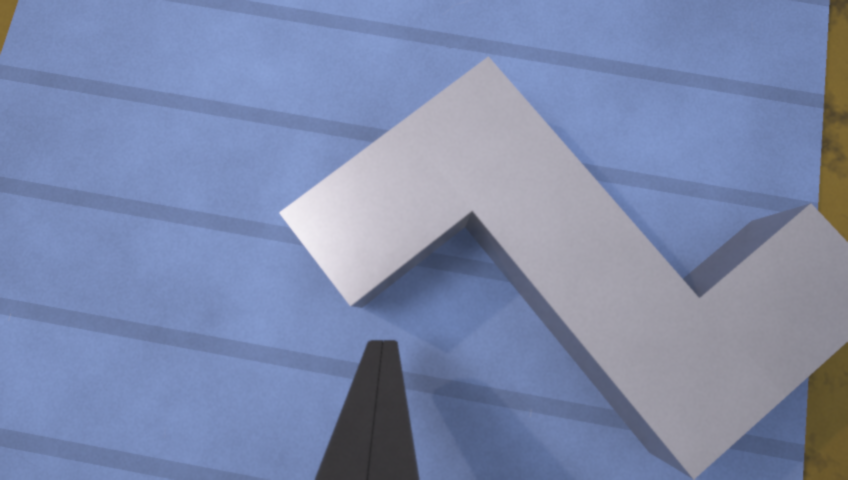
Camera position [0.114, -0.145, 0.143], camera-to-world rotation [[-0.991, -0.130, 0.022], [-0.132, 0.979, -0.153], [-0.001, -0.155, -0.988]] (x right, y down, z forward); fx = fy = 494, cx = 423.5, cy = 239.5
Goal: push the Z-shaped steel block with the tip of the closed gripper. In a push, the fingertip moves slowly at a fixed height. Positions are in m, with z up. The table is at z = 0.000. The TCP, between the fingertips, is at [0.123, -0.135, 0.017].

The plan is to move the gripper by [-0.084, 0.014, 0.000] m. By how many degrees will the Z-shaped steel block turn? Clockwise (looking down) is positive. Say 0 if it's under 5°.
-8

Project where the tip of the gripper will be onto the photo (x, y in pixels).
[719, 460]

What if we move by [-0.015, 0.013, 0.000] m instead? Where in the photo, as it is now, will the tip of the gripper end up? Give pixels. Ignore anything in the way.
[439, 416]
